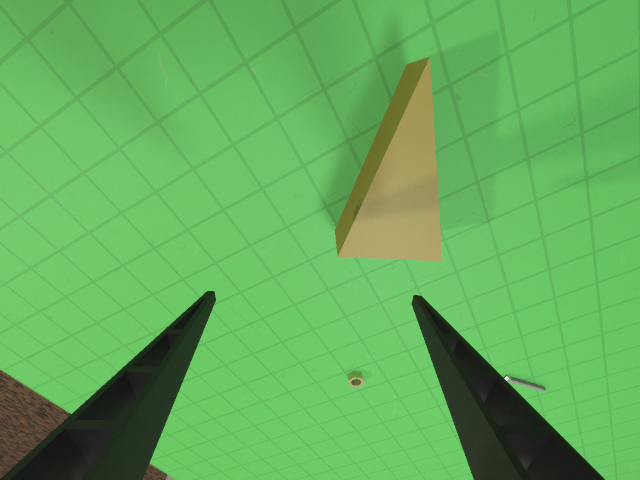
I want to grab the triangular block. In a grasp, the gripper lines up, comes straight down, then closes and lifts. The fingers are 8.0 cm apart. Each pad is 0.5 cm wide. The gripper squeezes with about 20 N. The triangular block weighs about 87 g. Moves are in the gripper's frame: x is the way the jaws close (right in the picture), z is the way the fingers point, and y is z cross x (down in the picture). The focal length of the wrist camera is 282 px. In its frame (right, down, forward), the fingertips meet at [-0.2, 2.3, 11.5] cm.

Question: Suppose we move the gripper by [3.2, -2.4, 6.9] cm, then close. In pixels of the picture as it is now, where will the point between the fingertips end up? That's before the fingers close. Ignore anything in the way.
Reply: [372, 190]

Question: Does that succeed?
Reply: Yes.

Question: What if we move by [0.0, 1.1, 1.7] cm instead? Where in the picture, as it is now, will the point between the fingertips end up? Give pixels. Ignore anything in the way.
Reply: [314, 292]
